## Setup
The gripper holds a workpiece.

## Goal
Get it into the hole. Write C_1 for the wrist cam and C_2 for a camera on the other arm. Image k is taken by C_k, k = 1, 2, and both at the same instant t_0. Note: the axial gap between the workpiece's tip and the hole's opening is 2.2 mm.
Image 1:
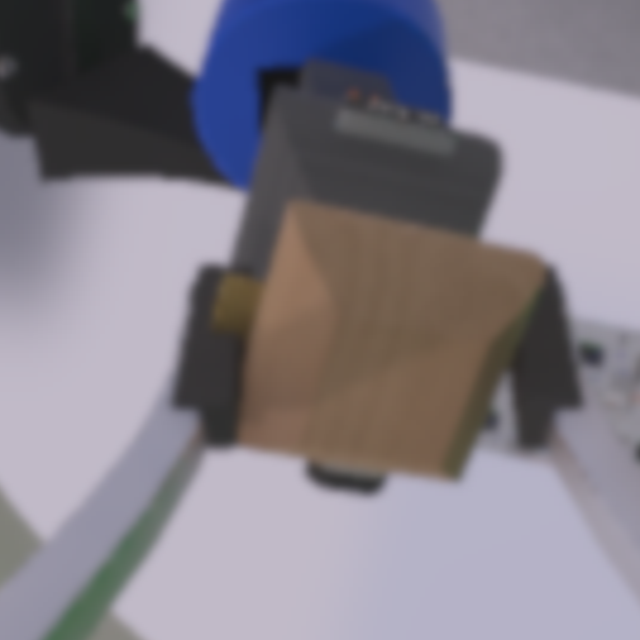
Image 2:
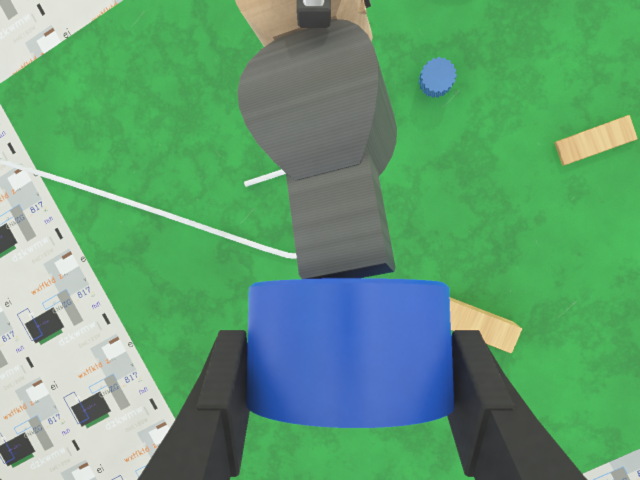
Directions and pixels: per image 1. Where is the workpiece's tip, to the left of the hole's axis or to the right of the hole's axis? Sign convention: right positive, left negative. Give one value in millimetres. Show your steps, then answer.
Leading end at (330, 119), hole at (299, 119)
Gap along the axis ≈ 2.2 mm
Pushed straight in, it lands at (331, 113)
Its miss has a component of 31.1 px right
Scale that way ≈ 5.73 px/mm
Offset = 31.1 / 5.73 = 5.4 mm
Answer: 5.4

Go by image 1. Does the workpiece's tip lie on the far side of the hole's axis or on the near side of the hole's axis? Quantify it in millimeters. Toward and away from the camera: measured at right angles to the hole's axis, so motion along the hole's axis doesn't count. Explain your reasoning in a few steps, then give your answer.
Image 1: leading end at (330, 119), hole at (299, 119)
Image 2: leading end at (349, 275), hole at (356, 283)
Let g be the gap along the axis, d the offset away from image 1's camera, and s the offset to the right in image 1
s ≈ 5.4 mm
In image 1 it looks -0.6 mm out along the axis: 0.49 g + 0.87 d - 0.02 s = -0.6
In image 2 it looks 1.9 mm out along the axis: 1.0 g - 0.05 s = 1.9
Solving: g = 2.2 mm, d = -1.8 mm
Answer: near side, 1.8 mm

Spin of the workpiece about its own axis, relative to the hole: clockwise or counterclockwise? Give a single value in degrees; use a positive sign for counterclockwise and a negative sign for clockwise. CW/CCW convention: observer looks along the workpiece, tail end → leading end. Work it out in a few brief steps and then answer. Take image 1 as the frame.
Across its leading end, its midline runs from (293, 110) to (367, 127)
Matched to the hole, that would run from (292, 121) to (369, 117)
So it's rolled about 17° clockwise
Answer: -17

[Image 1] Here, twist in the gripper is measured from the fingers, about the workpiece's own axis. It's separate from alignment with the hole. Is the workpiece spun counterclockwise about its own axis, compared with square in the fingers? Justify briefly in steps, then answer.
Across its leading end, its midline runs from (293, 110) to (367, 127)
Square in the fingers, that would run from (292, 121) to (369, 117)
So it's rolled about 16° clockwise
Answer: no

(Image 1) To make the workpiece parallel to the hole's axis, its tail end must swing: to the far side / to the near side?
far side

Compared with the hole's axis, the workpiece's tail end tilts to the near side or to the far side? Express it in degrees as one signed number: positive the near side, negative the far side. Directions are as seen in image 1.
9

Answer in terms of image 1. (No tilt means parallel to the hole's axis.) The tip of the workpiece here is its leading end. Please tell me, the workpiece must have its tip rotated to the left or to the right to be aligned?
To the right.

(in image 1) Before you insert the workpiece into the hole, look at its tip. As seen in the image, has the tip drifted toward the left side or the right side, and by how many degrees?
The left side, 6 degrees

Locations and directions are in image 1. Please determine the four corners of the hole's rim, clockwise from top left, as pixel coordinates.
(255, 65), (339, 65), (341, 169), (261, 169)

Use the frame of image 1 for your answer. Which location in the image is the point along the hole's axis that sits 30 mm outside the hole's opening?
(288, 214)

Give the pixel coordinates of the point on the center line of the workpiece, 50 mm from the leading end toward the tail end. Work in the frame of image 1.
(360, 253)

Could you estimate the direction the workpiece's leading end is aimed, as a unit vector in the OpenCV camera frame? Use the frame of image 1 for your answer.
[-0.12, -0.41, 0.91]

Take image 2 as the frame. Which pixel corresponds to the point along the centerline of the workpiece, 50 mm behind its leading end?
(320, 91)

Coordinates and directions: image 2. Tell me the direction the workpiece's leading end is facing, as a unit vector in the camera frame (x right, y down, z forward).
[0.14, 0.96, -0.26]

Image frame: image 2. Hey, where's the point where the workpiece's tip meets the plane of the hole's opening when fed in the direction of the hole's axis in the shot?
(349, 284)

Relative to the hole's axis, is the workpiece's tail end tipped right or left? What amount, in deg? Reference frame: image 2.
left, 8°
